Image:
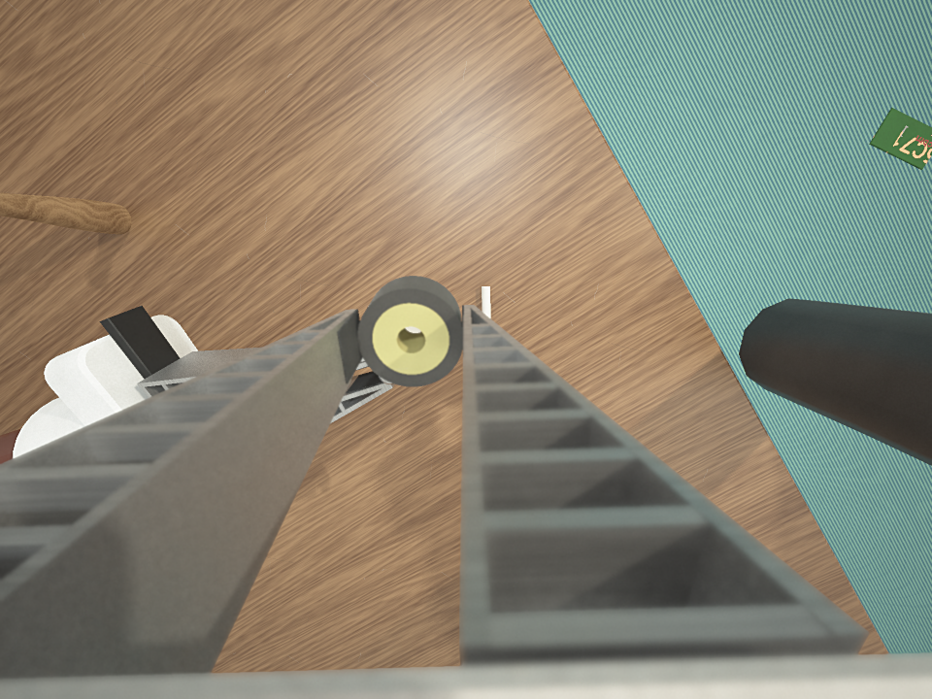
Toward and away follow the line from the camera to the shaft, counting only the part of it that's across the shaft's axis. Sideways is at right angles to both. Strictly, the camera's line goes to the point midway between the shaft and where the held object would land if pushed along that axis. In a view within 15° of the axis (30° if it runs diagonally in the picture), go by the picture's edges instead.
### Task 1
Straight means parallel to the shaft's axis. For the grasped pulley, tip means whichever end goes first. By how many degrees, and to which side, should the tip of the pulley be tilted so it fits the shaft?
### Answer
2° to the right
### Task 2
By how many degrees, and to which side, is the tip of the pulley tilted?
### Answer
2° to the left
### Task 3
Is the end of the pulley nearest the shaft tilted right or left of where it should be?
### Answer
left
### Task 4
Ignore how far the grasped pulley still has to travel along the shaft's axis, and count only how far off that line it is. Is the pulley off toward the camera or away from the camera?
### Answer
toward the camera
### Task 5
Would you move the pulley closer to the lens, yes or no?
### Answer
No
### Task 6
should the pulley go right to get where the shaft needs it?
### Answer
no
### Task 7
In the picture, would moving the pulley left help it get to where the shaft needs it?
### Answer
Yes
